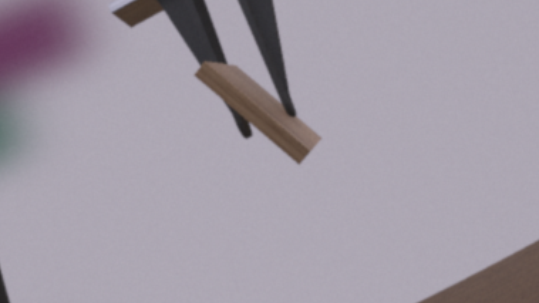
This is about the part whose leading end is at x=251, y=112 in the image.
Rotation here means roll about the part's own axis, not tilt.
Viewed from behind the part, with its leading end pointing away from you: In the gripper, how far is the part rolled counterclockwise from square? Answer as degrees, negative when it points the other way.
-25
